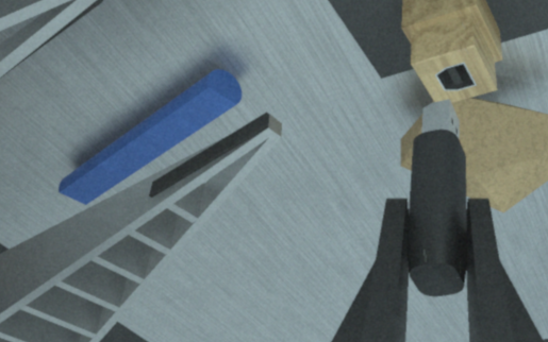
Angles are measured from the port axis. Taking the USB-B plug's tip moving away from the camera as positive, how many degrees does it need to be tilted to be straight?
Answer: -3°

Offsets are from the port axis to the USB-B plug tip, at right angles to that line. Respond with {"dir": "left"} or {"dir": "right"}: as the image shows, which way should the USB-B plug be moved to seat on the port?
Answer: {"dir": "right"}

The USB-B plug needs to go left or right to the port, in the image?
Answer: Right

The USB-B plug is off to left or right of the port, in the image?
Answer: Left

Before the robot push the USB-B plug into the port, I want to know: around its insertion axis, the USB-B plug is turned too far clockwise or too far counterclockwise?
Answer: Too far clockwise

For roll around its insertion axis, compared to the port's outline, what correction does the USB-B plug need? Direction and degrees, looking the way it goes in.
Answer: Counterclockwise 4°

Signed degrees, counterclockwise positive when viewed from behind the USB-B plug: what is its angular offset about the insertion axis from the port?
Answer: -4

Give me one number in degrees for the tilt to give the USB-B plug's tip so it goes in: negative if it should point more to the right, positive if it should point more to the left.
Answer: +2°

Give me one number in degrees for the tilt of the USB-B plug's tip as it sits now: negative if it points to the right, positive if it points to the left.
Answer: -2°
